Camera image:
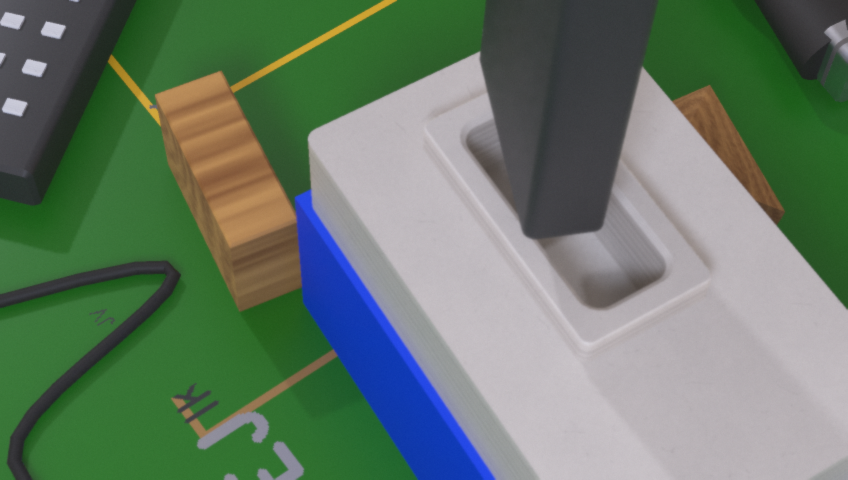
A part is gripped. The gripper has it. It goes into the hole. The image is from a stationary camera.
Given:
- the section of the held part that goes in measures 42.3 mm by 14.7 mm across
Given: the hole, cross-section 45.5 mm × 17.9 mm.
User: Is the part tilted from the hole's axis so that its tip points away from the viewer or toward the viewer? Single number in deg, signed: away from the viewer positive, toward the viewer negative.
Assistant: -1

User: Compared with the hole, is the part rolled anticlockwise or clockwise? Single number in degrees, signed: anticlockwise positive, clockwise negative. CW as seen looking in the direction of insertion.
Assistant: -21

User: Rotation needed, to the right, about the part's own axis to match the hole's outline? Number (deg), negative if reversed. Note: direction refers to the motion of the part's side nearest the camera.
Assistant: 21

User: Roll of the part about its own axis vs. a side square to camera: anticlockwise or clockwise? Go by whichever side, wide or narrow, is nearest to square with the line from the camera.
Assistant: anticlockwise

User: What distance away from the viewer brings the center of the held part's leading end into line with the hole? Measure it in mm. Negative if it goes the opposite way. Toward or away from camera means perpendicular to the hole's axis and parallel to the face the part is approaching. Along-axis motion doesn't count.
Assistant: -4.1

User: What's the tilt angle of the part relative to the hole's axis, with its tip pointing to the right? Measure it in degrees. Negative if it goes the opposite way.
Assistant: -1

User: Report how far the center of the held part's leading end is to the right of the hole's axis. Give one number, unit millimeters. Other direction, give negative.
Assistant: -6.2

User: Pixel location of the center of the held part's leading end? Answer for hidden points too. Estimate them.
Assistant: (539, 141)

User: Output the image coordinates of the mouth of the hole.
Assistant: (564, 198)

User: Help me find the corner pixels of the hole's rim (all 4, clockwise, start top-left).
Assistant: (458, 131), (537, 93), (675, 267), (593, 311)

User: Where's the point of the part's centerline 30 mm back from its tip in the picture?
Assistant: (557, 36)

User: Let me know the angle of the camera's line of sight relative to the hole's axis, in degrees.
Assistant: 34 degrees

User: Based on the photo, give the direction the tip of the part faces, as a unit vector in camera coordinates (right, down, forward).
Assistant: [-0.04, 0.53, 0.85]

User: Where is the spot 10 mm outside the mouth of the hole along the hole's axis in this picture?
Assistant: (569, 167)

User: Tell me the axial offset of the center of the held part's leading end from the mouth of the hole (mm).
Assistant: 10.7 mm

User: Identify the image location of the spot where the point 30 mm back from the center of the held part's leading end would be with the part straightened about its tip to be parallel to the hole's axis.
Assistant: (554, 37)

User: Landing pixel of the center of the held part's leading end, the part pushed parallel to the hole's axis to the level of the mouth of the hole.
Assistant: (534, 175)
